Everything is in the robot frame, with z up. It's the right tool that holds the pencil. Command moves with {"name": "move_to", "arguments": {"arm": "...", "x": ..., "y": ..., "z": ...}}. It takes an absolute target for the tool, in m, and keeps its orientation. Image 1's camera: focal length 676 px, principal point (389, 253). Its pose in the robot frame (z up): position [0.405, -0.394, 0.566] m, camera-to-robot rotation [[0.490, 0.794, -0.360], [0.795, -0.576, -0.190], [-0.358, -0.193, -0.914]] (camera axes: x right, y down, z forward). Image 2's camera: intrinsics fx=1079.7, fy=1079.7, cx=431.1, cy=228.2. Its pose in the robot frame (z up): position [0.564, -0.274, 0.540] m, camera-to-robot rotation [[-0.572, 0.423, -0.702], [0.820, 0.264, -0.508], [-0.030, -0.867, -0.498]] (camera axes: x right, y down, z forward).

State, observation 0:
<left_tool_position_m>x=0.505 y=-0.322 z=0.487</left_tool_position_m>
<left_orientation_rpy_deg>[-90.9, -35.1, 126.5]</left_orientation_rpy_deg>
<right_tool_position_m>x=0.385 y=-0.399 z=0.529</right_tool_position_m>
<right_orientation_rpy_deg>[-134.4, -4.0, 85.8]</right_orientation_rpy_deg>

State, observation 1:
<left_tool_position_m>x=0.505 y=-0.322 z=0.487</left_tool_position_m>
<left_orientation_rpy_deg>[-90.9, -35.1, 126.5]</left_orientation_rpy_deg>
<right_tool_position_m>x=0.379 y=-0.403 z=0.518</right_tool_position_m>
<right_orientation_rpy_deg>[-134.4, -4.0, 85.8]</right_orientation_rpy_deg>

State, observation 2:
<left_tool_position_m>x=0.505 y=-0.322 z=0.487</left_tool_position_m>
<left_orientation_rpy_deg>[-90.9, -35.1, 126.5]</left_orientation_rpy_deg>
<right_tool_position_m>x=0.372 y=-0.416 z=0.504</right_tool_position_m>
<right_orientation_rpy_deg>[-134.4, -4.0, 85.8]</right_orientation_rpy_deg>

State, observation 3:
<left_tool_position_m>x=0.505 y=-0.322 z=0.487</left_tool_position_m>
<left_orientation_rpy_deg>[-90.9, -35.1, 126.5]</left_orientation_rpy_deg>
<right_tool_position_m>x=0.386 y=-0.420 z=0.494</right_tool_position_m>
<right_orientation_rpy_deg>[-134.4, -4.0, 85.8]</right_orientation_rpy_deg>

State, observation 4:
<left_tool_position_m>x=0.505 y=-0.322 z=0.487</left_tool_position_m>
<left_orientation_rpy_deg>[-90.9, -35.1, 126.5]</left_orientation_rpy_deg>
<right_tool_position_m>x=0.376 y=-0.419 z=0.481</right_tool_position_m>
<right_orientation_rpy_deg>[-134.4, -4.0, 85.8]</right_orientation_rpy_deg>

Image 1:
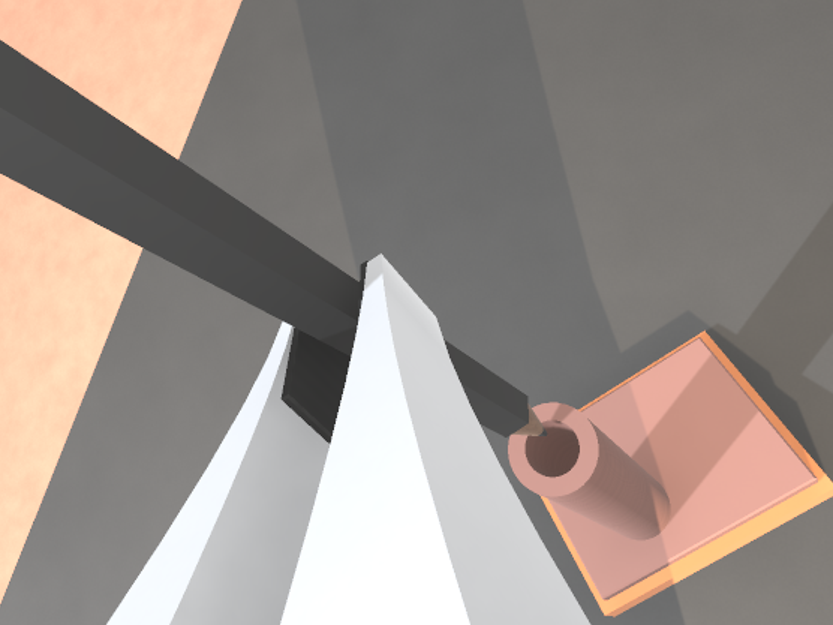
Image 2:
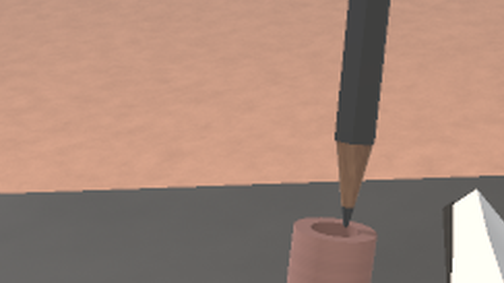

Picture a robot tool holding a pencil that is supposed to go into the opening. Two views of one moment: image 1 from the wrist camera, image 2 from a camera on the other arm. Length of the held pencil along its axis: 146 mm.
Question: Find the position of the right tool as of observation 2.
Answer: x=0.372 y=-0.416 z=0.504
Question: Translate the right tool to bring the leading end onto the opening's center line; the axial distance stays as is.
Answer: {"name": "move_to", "arguments": {"arm": "right", "x": 0.379, "y": -0.419, "z": 0.482}}
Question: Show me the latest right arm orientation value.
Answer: [-134.4, -4.0, 85.8]
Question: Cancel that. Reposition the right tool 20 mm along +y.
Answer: {"name": "move_to", "arguments": {"arm": "right", "x": 0.376, "y": -0.399, "z": 0.481}}
